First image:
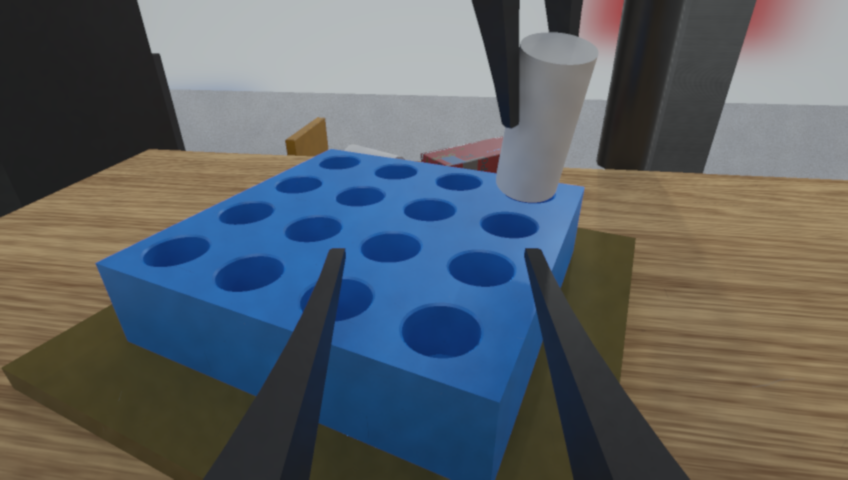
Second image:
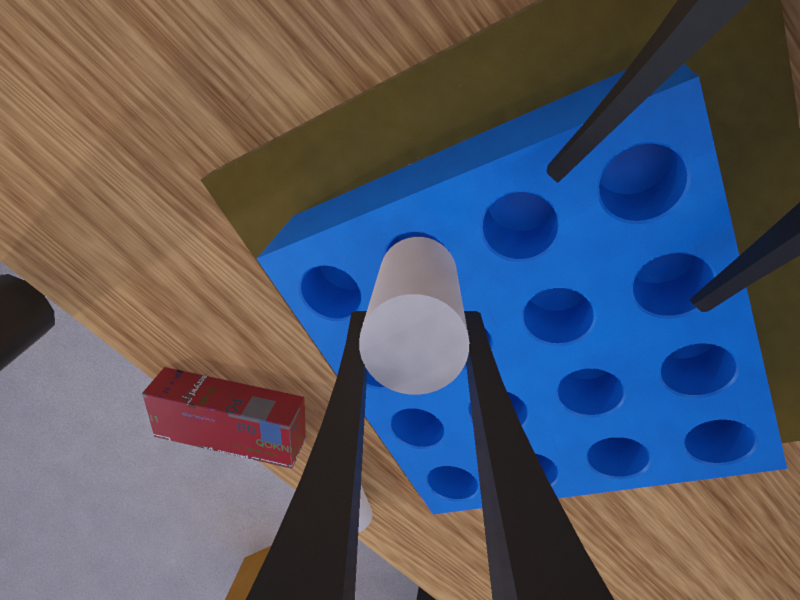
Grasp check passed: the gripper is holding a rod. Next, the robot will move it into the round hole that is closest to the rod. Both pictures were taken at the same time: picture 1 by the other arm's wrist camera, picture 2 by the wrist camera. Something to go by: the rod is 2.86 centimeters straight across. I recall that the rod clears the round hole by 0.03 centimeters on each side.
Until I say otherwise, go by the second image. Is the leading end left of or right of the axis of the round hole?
Right
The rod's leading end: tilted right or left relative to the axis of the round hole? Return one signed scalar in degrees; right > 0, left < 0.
-4
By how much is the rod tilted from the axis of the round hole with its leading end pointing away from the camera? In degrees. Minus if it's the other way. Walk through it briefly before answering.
If it were straight, the rod would be seen about 33° from end-on
It's seen about 17° from end-on
Its tail end leans 33 - 17 = 16° closer to the camera, so its leading end points farther from the camera
Answer: 16
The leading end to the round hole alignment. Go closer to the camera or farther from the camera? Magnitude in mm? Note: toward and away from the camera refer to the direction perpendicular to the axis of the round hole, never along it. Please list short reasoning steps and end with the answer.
The second image: leading end at (418, 274), round hole at (417, 263)
The first image: leading end at (526, 182), round hole at (509, 224)
Let g be the gap along the axis, d the offset away from the second image's camera, and s the offset to the right in the second image
s ≈ 1.9 mm
In the second image it looks 3.7 mm out along the axis: 0.53 g + 0.85 d - 0.01 s = 3.7
In the first image it looks 20.3 mm out along the axis: 0.89 g + 0.37 d - 0.25 s = 20.3
Solving: g = 29.1 mm, d = -13.7 mm
Answer: Farther, 13.7 mm
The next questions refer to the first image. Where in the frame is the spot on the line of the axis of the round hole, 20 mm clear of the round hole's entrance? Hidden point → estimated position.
(512, 189)
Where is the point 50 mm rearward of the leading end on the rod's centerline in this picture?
(550, 82)
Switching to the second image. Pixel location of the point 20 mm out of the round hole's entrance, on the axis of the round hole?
(408, 288)
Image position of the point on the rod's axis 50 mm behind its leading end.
(415, 325)
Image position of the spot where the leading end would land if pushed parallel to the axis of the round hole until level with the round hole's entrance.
(430, 239)
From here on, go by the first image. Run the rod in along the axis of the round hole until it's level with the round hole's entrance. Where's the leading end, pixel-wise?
(520, 236)
